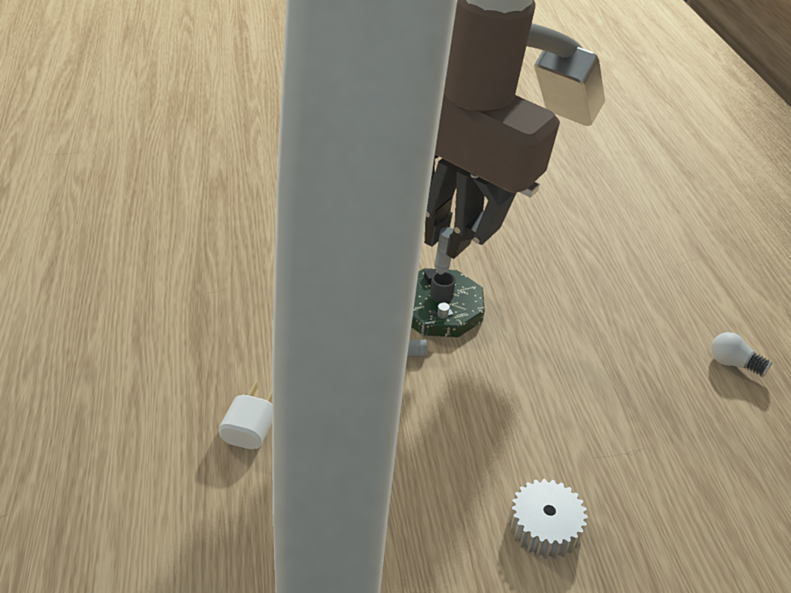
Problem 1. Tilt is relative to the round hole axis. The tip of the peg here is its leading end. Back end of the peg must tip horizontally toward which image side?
Left
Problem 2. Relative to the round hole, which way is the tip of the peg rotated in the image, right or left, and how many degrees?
Left, 3 degrees
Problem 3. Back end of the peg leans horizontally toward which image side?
Right
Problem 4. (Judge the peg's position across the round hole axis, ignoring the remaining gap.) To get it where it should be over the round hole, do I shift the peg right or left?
right
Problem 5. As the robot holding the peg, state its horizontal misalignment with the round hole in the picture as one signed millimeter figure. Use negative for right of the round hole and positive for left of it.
+2.8 mm
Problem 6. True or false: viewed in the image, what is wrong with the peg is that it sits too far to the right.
False
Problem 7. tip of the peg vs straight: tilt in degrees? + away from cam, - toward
+3°
